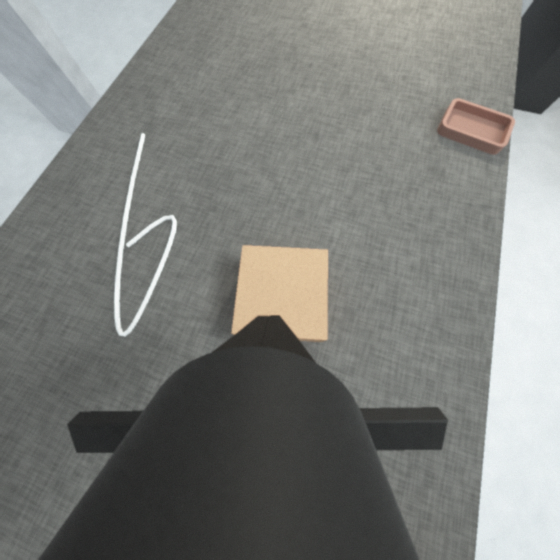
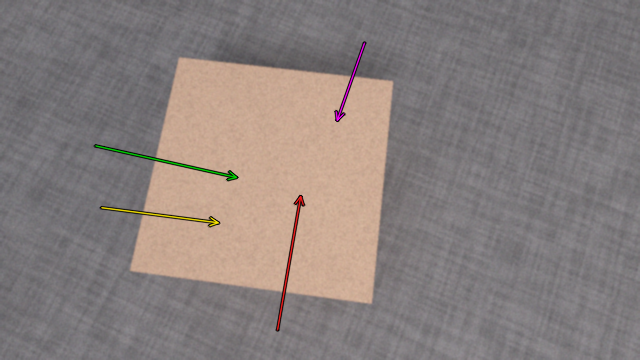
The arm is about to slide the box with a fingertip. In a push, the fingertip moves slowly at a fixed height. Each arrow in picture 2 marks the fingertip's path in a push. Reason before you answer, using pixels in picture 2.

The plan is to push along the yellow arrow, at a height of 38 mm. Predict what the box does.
Center of mass: (274, 182)
Path: (101, 207) to (218, 222)
Looking along the push, its line passes 24 mm right of the center of mass.
Pushing on the right turns it counterclockwise.
Answer: It slides, and turns counterclockwise by about 15° (seen from above).
